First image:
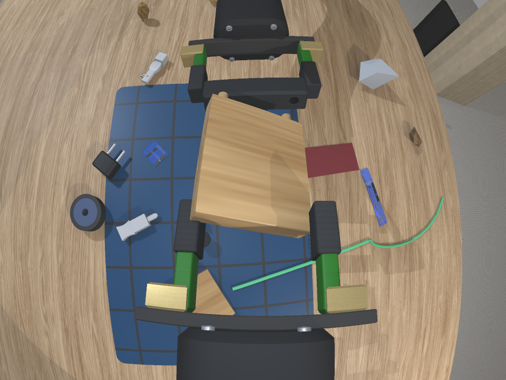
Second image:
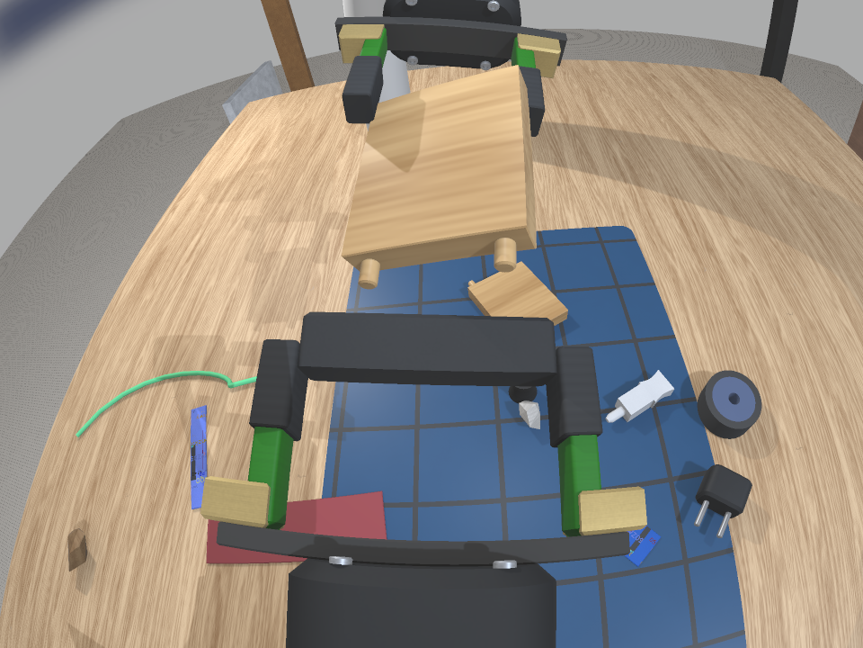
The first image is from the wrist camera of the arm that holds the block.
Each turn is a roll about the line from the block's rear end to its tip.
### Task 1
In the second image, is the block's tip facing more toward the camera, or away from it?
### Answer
Toward
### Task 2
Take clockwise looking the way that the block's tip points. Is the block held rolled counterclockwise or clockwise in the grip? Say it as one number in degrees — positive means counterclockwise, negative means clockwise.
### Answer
-25.3
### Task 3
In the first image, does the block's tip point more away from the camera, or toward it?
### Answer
Away
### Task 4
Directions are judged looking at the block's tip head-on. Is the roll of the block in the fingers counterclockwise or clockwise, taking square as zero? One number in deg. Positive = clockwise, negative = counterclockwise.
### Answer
-25.3
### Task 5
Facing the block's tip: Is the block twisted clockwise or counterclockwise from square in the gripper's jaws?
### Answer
Counterclockwise
